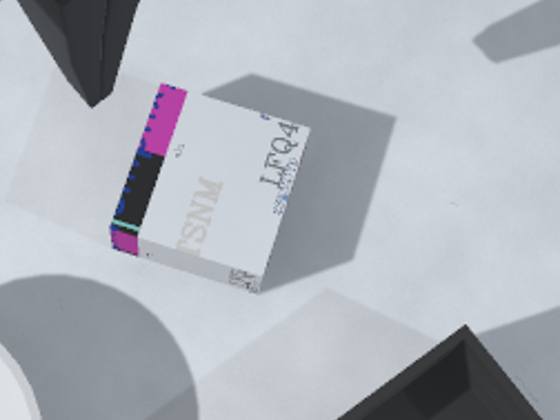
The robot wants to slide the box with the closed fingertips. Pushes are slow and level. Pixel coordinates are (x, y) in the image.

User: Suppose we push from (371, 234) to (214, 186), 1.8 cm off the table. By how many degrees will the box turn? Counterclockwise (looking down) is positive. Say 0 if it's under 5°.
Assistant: 0

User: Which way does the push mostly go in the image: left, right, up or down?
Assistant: left
